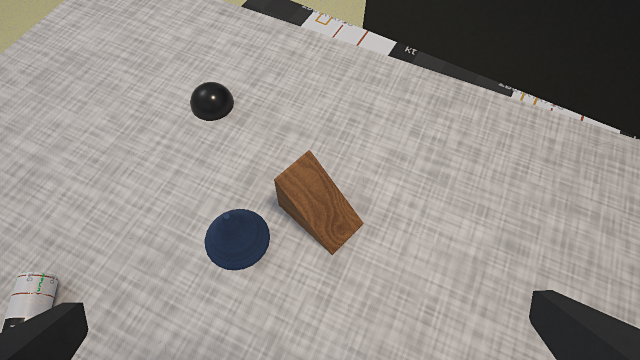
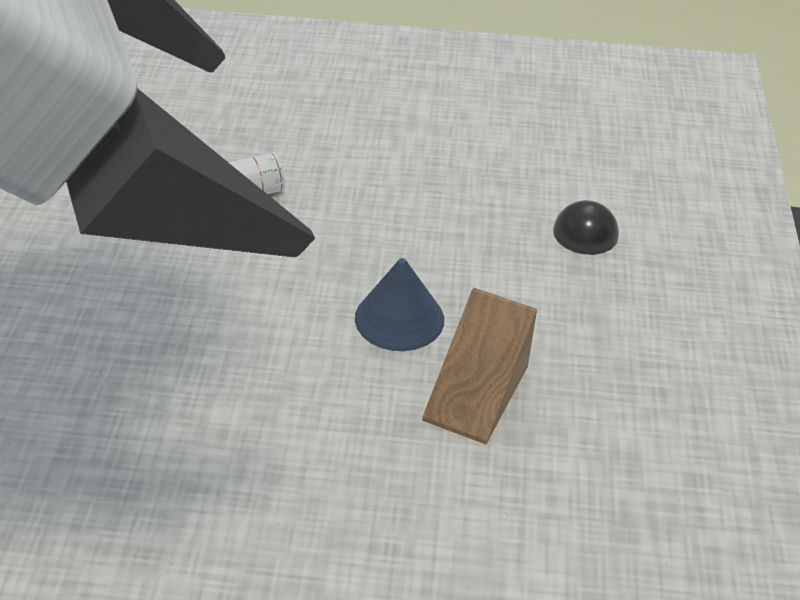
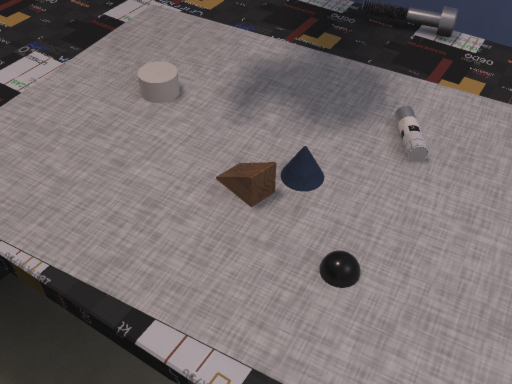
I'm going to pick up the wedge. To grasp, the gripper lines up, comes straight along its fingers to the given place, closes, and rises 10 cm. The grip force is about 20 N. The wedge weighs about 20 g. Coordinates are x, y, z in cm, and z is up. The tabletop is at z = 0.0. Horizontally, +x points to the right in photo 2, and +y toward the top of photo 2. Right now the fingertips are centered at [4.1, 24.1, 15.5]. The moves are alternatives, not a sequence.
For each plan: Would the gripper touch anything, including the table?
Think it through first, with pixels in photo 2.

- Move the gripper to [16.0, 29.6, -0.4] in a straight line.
Path of the gripper's tip: [258, 145] to [536, 354]
Height above the table: 15.5 cm to -0.4 cm
After 19.8 cm, a finger hits the table at [576, 440].
Answer: Yes

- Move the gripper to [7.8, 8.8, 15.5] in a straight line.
Path of the gripper's tip: [258, 145] to [353, 511]
Height above the table: 15.5 cm to 15.5 cm
Nothing is in the way.
Answer: No

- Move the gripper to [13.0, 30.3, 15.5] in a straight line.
Path of the gripper's tip: [258, 145] to [503, 55]
Height above the table: 15.5 cm to 15.5 cm
Nothing is in the way.
Answer: No
